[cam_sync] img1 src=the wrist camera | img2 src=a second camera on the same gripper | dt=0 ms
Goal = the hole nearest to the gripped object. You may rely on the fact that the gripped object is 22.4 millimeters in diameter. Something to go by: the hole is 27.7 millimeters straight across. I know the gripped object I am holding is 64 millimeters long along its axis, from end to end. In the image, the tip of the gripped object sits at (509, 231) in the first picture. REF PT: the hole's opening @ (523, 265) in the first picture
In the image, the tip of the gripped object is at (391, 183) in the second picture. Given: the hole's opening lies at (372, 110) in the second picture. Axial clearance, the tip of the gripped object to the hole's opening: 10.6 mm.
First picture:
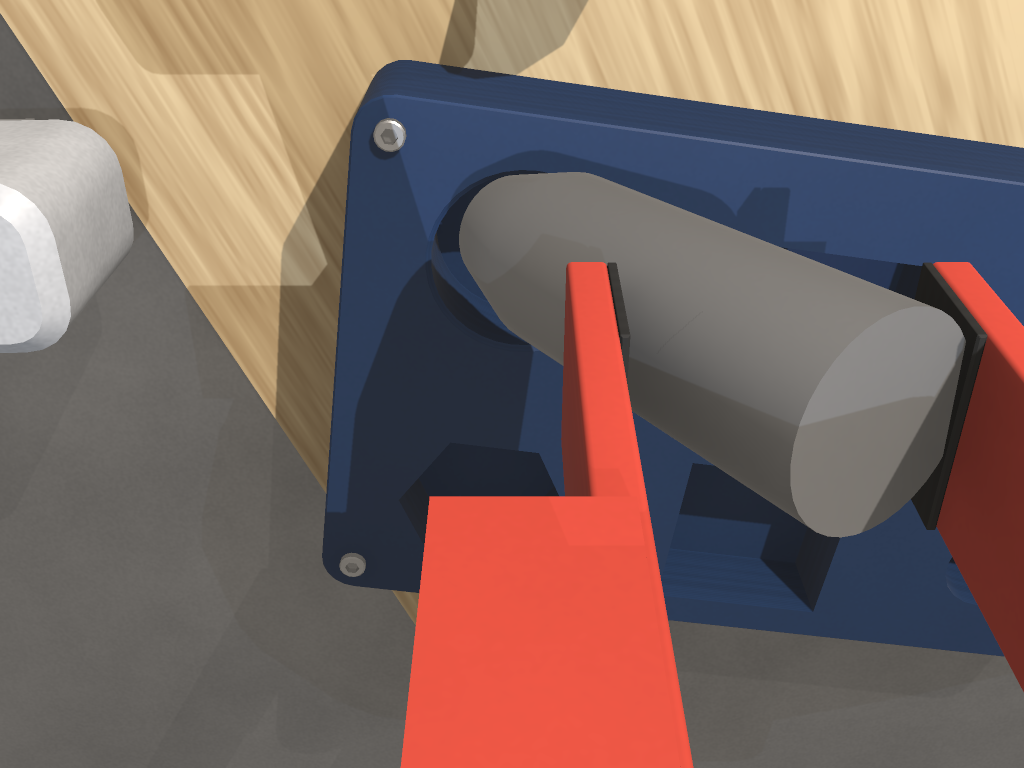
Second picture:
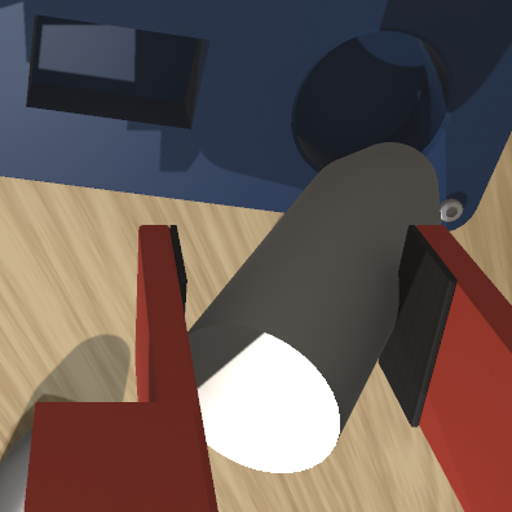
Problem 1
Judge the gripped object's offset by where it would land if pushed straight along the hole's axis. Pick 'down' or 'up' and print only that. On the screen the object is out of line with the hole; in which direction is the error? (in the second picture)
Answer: down

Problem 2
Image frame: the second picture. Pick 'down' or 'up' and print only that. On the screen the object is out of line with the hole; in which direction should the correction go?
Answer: up
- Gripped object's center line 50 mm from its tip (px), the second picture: (290, 337)
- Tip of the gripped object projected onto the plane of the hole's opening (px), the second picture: (374, 159)
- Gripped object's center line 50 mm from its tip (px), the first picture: (769, 366)
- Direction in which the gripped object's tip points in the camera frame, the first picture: [-0.52, -0.37, 0.77]
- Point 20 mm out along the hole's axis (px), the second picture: (407, 154)
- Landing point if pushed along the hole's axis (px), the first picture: (509, 204)
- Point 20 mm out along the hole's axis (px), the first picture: (525, 325)

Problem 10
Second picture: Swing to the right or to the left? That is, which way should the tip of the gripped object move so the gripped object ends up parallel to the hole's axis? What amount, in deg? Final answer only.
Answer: Left, 31.2 degrees

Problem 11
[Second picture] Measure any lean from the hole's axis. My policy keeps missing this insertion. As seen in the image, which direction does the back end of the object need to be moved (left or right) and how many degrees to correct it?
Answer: Right, 31.2 degrees

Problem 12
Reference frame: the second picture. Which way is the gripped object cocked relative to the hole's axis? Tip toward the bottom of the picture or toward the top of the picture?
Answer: Up

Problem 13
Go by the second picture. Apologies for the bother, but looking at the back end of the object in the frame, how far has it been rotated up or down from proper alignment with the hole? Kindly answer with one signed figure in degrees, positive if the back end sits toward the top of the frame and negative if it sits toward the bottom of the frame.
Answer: -3.1°

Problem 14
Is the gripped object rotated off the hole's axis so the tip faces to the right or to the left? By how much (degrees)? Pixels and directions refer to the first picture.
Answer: Left, 31.2 degrees

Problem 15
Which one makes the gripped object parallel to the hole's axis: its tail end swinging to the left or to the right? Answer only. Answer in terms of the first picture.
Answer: Left
